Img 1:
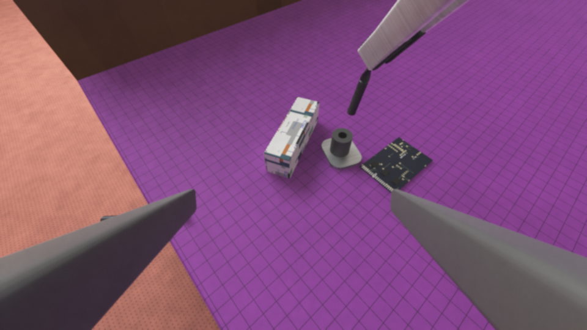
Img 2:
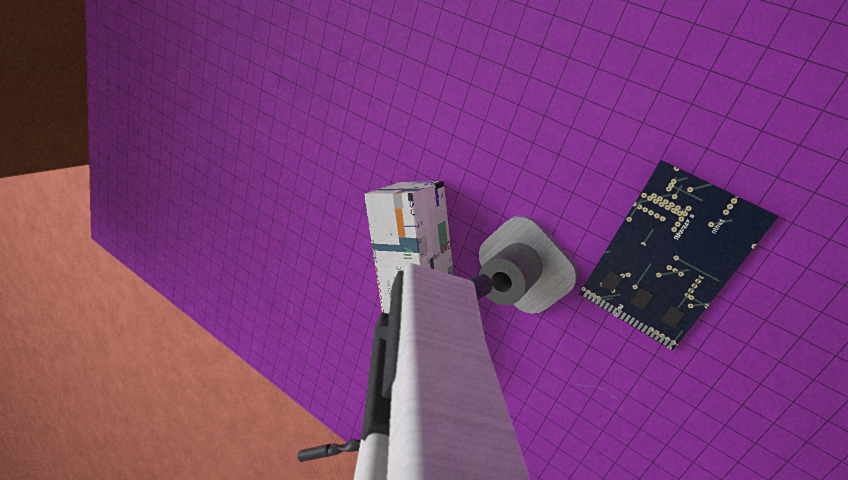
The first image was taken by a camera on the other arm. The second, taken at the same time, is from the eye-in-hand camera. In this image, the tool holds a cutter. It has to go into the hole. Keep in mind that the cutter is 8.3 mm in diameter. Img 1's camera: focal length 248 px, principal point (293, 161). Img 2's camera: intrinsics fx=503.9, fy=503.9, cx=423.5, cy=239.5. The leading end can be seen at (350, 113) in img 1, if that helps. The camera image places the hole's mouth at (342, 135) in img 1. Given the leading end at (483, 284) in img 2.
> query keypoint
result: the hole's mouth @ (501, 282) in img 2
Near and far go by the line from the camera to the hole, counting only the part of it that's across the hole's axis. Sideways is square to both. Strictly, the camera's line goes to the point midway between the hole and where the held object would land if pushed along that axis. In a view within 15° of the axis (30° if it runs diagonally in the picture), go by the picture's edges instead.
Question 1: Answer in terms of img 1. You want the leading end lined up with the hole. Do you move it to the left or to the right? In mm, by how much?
Left, 3 mm

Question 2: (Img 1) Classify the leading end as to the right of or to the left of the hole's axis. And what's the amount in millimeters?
Right, 3 mm

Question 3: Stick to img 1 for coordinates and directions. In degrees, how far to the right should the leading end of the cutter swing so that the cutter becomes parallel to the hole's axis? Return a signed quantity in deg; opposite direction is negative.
+8

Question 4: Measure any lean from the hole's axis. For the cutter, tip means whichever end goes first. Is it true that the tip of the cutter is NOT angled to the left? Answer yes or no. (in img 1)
no

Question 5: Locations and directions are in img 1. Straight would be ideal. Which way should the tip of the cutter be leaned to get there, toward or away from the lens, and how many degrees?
Away from the lens, 11°

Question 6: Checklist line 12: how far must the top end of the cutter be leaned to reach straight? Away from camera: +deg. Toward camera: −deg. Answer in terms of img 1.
-11°

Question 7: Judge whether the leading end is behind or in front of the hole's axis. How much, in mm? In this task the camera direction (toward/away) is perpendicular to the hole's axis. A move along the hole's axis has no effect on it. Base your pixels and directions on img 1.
Behind, 8 mm
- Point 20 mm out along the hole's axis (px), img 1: (345, 121)
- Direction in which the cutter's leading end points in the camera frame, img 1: [-0.18, 0.71, 0.68]
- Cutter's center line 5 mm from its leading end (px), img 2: (479, 286)
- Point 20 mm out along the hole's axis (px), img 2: (482, 299)
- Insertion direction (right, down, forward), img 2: [0.50, -0.28, 0.82]
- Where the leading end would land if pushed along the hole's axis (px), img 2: (505, 264)
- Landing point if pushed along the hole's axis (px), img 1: (346, 130)
